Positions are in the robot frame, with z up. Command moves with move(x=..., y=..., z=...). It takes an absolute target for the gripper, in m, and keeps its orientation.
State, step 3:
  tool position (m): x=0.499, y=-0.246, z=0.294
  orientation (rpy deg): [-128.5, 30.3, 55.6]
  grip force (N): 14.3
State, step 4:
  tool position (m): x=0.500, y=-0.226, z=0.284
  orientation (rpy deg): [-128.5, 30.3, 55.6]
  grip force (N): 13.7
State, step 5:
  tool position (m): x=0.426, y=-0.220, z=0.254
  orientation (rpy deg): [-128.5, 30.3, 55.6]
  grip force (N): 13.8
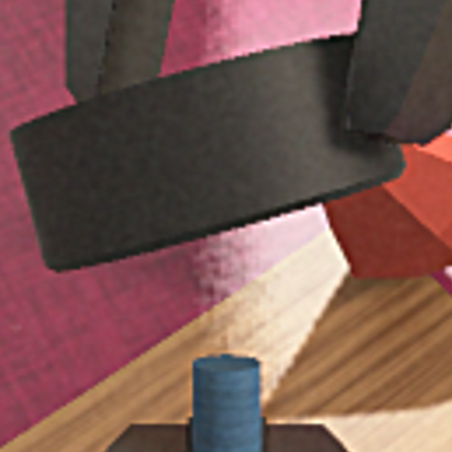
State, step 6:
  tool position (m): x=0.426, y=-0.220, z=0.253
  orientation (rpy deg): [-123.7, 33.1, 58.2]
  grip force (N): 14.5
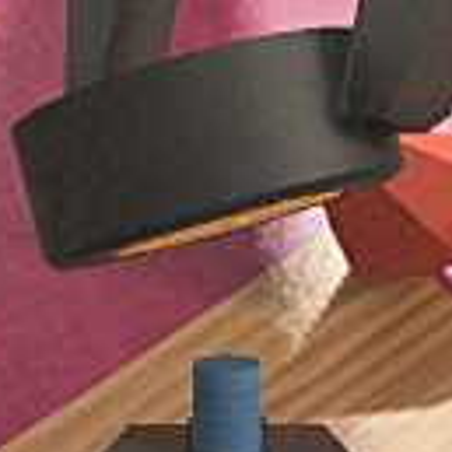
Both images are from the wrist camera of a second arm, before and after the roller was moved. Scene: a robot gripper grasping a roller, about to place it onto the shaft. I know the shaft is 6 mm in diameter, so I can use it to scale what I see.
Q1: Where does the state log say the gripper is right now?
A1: x=0.426, y=-0.220, z=0.253
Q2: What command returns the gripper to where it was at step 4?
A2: move(x=0.500, y=-0.226, z=0.284)
